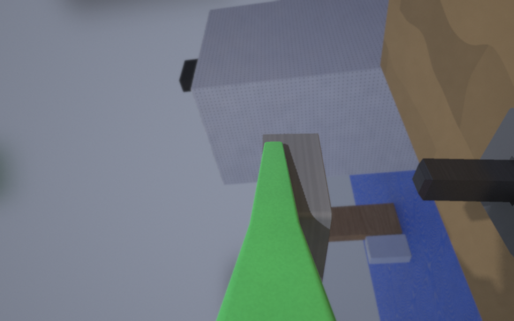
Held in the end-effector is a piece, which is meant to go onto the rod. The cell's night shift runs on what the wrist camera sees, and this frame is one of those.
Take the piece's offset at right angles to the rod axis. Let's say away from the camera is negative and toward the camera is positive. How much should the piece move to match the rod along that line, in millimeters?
-4.6 mm
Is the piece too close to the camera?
Yes.
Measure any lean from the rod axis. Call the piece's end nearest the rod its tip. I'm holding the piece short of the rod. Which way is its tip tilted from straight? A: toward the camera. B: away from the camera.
A
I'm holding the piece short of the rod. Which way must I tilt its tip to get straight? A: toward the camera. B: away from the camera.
B
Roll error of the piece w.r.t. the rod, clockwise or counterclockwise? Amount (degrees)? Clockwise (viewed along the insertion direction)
2° counterclockwise
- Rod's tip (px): (418, 179)
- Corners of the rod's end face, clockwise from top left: (418, 164), (424, 179), (418, 193), (412, 179)
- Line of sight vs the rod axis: 66°
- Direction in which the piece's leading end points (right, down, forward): [1.00, -0.01, -0.05]
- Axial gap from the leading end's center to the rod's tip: 39.2 mm
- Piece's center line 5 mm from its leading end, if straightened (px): (306, 208)
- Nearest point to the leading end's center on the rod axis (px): (318, 177)
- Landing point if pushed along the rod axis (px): (424, 210)
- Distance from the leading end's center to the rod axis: 13.0 mm
